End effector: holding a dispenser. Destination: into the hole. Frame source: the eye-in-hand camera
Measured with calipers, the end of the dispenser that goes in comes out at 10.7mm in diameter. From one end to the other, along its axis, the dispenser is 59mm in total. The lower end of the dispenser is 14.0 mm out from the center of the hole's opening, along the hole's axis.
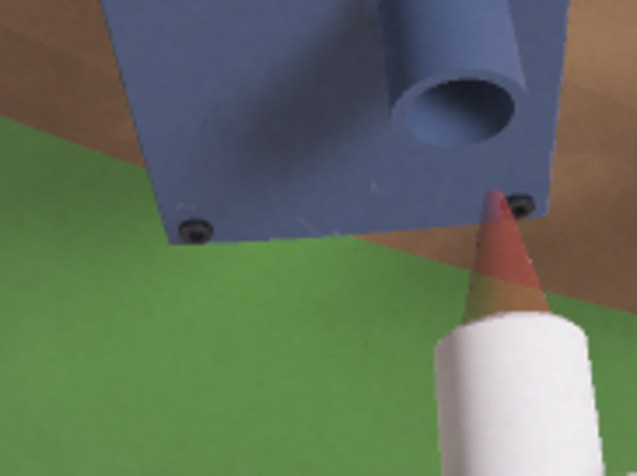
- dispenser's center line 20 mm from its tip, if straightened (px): (519,343)
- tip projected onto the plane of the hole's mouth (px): (478,102)
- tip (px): (494,194)
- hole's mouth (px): (460,114)
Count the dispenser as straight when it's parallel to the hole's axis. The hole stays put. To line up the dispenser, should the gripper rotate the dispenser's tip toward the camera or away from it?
Rotate the tip 4.3° away from the camera.
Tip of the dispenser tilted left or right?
Right
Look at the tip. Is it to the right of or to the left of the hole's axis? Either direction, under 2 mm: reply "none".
right
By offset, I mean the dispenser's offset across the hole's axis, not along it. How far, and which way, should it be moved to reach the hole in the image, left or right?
2 mm left
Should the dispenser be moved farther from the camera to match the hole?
Yes
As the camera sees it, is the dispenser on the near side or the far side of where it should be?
the near side
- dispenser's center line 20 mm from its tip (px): (510,351)
